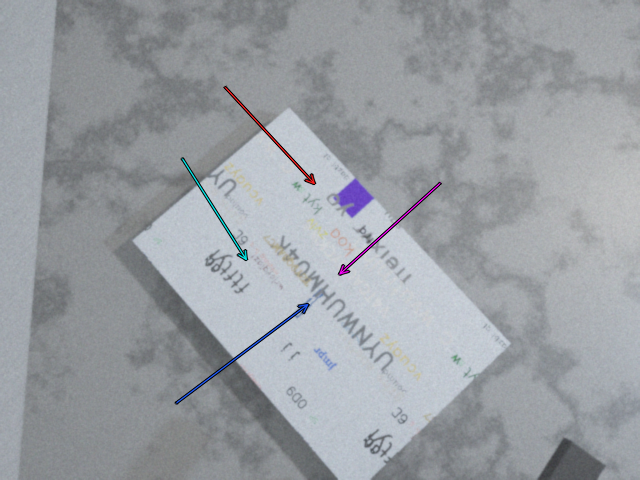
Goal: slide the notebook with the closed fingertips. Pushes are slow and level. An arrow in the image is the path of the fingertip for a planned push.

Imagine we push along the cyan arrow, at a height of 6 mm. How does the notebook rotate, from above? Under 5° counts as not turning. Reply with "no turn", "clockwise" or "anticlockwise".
anticlockwise
